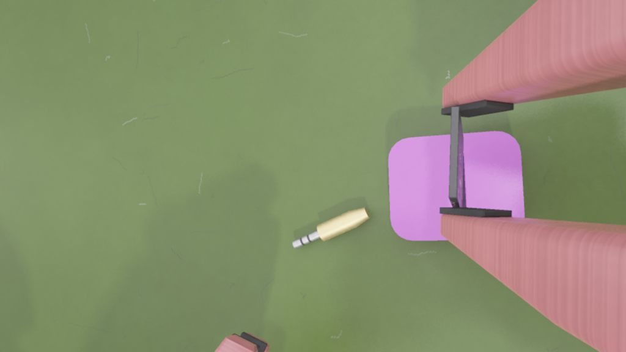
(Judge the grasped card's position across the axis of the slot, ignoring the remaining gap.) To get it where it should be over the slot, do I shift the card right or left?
left
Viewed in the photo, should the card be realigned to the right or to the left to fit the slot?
Left
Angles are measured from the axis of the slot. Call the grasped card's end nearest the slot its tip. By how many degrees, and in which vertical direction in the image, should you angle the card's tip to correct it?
7° up
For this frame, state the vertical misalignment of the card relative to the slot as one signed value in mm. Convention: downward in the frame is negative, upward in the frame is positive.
+1.2 mm
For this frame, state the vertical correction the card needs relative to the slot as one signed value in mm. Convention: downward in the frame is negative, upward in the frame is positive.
-1.2 mm
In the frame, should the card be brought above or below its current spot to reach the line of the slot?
Below
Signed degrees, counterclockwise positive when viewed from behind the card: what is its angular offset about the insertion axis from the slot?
-4
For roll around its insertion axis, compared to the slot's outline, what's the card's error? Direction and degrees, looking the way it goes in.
Clockwise 4°
